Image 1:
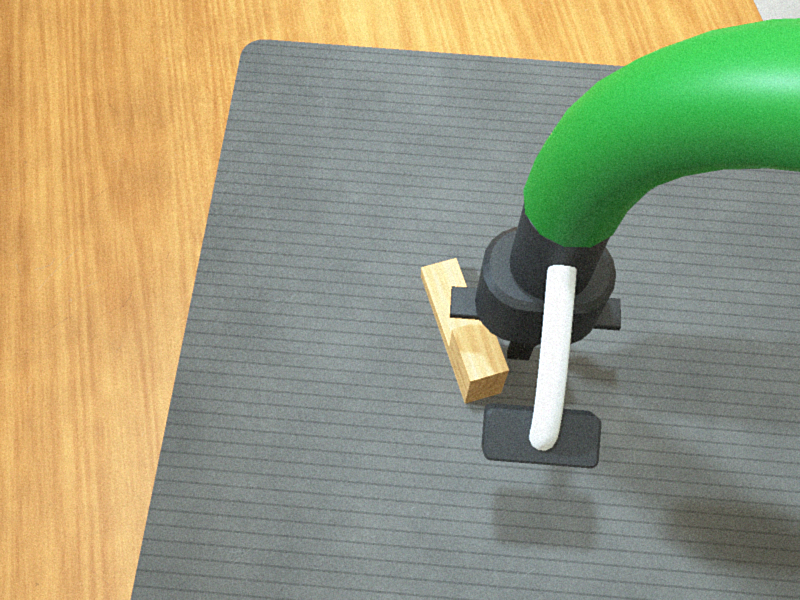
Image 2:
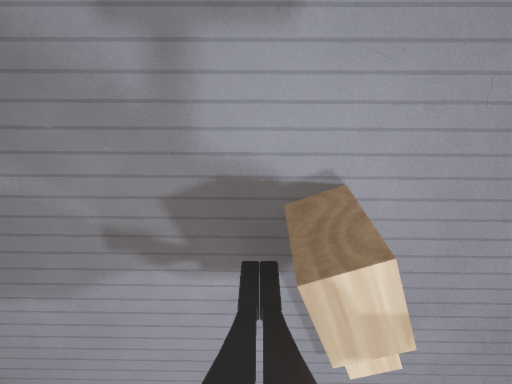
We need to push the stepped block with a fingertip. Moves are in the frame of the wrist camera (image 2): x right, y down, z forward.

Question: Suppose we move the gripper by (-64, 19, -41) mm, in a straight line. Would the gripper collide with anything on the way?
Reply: No.

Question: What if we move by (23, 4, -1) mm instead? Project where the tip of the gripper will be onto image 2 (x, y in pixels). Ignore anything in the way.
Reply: (315, 278)

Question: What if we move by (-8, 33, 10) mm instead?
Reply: (242, 334)
